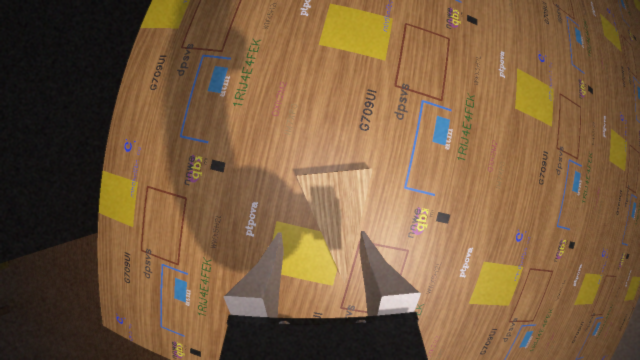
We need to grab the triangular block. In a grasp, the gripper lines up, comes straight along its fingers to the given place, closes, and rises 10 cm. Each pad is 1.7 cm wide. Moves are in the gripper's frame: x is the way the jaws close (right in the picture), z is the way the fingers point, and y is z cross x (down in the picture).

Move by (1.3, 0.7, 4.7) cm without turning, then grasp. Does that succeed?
Yes.

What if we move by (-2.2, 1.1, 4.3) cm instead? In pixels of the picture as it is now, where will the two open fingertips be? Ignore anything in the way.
(263, 217) and (325, 217)

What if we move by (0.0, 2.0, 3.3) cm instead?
(289, 234) and (353, 233)

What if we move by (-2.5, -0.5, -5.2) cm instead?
(225, 296) and (323, 299)

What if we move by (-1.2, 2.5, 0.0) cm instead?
(270, 267) and (341, 267)

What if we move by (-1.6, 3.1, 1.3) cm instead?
(268, 260) and (334, 260)
